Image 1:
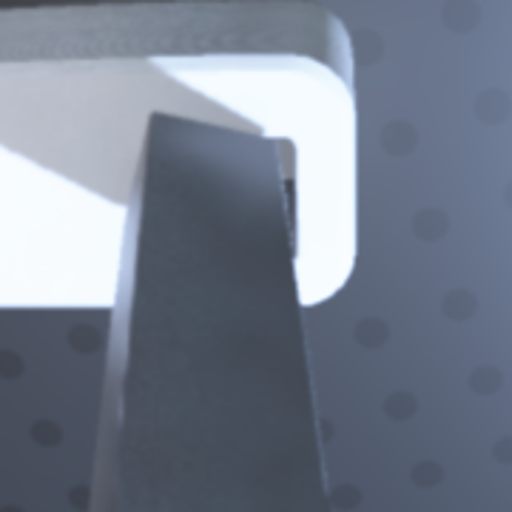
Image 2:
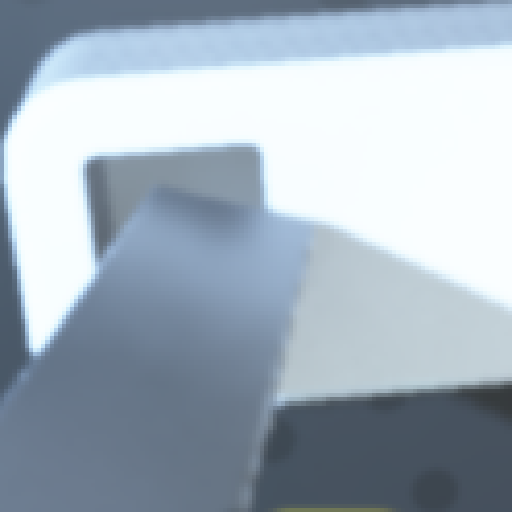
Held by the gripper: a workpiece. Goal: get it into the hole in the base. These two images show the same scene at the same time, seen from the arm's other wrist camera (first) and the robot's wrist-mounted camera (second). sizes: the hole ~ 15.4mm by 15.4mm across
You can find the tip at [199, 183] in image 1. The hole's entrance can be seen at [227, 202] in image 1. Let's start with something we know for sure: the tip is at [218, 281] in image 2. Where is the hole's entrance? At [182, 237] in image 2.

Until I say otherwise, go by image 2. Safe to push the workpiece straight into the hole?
Not yet. Swing the workpiece's back end 6 degrees to the right and 2 degrees away from the viewer, pivoting on its tip. Twist it 17 degrees anticlockwise, as seen from its back end. Move the workpiece 3.0 mm to the left and 3.1 mm toward the viewer. Then guide it straight in.

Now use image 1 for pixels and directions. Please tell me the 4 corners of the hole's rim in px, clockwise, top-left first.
[154, 138], [295, 136], [297, 264], [163, 264]

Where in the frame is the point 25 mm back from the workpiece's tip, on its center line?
[199, 300]

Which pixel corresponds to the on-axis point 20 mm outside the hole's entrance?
[209, 283]

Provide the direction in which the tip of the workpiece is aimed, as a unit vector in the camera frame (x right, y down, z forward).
[0.00, -0.54, 0.84]

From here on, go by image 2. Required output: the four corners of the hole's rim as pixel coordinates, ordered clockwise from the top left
[79, 156], [263, 142], [280, 314], [103, 329]

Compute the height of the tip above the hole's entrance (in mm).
2.7

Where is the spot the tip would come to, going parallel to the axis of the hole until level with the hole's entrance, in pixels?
[218, 272]

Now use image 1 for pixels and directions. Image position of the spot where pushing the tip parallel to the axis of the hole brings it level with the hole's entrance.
[201, 173]

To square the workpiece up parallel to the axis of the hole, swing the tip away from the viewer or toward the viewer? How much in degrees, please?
1 degree away
